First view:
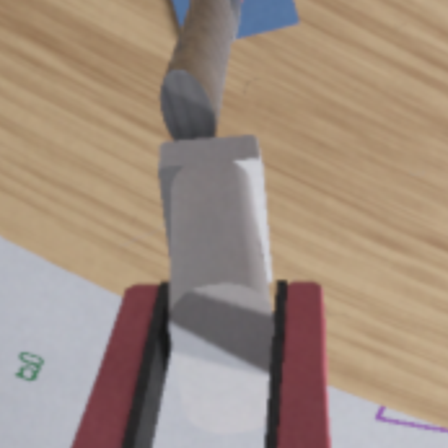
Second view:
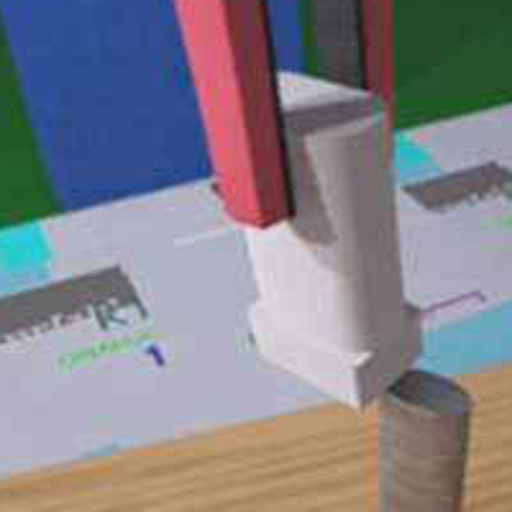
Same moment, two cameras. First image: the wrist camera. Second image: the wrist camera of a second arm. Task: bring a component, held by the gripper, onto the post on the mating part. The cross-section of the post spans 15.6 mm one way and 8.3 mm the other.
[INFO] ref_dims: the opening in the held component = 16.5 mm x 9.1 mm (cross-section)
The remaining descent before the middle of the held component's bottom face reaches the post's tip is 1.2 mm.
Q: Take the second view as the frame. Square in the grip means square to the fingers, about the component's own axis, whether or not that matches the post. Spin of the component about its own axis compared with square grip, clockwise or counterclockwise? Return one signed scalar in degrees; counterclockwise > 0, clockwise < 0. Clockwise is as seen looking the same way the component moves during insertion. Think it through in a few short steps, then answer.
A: Across its leading end, its midline runs from (306, 381) to (370, 326)
Square in the fingers, that would run from (306, 382) to (370, 326)
So it's rolled about 1° clockwise
=> -1
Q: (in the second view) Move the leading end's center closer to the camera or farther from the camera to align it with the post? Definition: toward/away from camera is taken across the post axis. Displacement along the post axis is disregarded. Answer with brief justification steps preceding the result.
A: The second view: leading end at (339, 353), post at (424, 389)
The first view: leading end at (214, 200), post at (188, 114)
Let g be the gap along the axis, d the offset away from the second view's camera, and s the offset to the right in the second view
s ≈ -13.4 mm
In the second view it looks 5.1 mm out along the axis: 0.74 g + 0.67 d + 0.05 s = 5.1
In the first view it looks 7.5 mm across the axis (right is positive): -0.54 d - 0.84 s = 7.5
Solving: g = 1.5 mm, d = 7.0 mm
=> closer
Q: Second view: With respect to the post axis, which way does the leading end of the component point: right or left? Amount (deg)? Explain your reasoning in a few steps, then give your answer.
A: Leading end at (339, 353)
30 mm back along its center line: (312, 190)
If it were straight, that would be at (332, 184)
The difference has a component of 19.2 px left
At about 7.33 px/mm, that's 19.2 / 7.33 = 2.6 mm
Its tail end leans asin(2.6 / 30) = 5° that way, so its leading end points right
=> right, 5°
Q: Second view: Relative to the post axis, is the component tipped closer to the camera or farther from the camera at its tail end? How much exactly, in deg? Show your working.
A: If it were straight, the component would be seen about 50° from end-on
It's seen about 48° from end-on
Its tail end leans 50 - 48 = 2° closer to the camera, so its leading end points farther from the camera
=> closer, 2°
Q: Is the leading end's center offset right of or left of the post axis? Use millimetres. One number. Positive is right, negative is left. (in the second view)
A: -13.4
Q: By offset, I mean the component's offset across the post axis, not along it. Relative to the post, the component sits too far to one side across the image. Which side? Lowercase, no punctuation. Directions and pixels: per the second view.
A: left
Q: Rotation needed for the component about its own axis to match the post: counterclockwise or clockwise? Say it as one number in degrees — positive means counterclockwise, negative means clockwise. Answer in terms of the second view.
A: 11
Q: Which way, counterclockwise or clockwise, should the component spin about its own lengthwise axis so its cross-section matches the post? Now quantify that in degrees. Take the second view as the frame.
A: counterclockwise, 11°
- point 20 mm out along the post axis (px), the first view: (175, 168)
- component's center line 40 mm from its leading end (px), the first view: (225, 350)
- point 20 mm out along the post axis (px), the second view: (430, 282)
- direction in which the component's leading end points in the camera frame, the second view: [0.11, 0.75, 0.65]
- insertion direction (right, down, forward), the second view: [0.02, 0.78, 0.62]
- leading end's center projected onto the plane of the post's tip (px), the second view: (339, 359)
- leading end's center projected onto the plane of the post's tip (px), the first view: (215, 196)
